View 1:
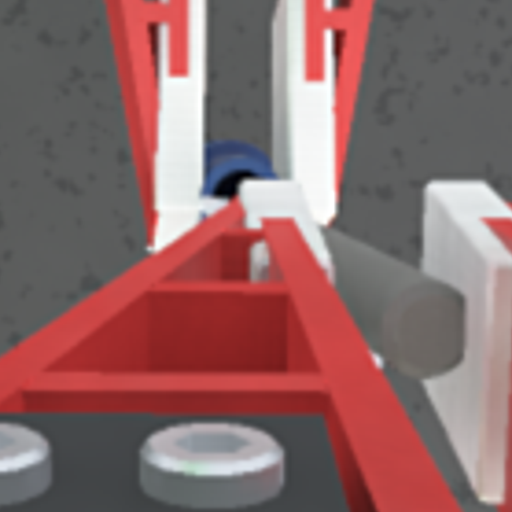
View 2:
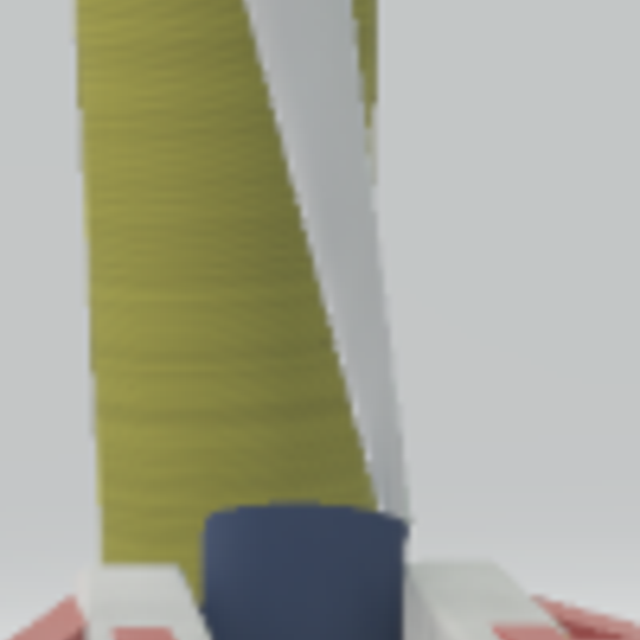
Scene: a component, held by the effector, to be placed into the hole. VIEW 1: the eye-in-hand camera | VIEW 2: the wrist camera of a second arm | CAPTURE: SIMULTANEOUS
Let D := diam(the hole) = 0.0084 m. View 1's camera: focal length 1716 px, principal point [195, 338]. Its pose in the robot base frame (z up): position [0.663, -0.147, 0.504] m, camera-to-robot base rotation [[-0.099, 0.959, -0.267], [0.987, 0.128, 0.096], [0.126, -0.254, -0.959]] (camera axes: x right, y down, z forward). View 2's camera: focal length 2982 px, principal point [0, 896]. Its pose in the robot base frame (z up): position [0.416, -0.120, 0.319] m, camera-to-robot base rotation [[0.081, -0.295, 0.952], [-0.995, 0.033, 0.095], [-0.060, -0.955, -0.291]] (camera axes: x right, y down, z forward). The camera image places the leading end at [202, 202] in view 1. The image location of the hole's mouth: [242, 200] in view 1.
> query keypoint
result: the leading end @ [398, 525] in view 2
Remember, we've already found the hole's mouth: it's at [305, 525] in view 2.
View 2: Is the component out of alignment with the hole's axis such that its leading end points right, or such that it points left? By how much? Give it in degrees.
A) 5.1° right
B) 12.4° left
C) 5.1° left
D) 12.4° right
D
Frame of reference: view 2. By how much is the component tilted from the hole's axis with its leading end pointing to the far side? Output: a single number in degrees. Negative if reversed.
-3.1
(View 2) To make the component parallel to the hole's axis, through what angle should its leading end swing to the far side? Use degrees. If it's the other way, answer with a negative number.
+3.1
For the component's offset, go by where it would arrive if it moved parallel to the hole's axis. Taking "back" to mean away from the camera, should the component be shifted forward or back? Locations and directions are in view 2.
forward
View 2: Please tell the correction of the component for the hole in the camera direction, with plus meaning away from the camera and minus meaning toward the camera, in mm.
-1 mm
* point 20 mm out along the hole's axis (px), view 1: [247, 206]
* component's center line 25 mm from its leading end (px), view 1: [247, 227]
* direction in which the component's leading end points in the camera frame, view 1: [-0.21, -0.20, 0.96]
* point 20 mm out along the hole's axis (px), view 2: [319, 177]
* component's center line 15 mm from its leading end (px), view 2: [350, 274]
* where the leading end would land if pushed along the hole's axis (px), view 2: [398, 531]
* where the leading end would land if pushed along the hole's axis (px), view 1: [202, 202]
